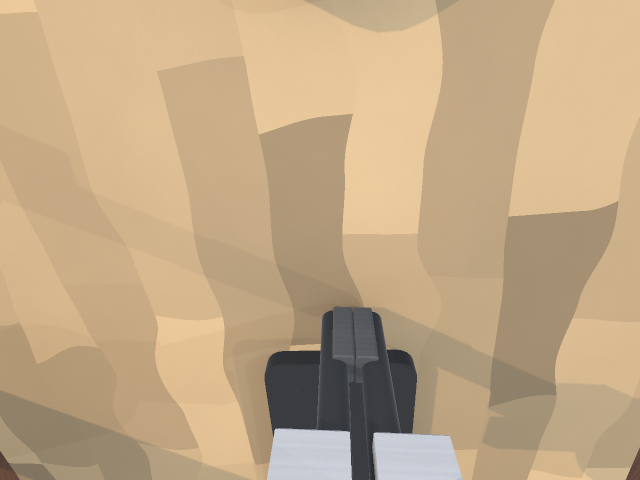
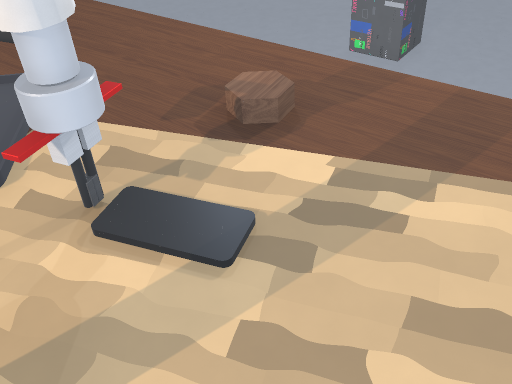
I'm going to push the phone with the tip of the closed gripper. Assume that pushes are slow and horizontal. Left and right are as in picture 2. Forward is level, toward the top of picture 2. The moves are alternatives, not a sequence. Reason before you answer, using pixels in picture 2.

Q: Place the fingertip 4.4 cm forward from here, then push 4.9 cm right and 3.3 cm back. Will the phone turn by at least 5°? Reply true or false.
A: Center of mass: (173, 223)
Path: (104, 174) to (146, 191)
Looking along the push, its line passes 2.2 cm left of the center of mass.
The fingertip meets that side 54° from head-on, so it slides along it, and the force ends up near the center of mass.
Answer: false

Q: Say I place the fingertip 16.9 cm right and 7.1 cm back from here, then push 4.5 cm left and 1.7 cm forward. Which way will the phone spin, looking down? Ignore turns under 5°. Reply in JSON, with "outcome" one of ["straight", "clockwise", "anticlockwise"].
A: Center of mass: (173, 223)
Path: (267, 244) to (217, 233)
The line of the push goes through the center of mass.
That leaves almost no lever to turn it.
Answer: {"outcome": "straight"}

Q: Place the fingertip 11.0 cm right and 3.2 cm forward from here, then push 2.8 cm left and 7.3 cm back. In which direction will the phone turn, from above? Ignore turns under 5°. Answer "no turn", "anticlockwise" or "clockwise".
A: Center of mass: (173, 223)
Path: (207, 176) to (171, 225)
The line of the push goes through the center of mass.
That leaves almost no lever to turn it.
Answer: no turn
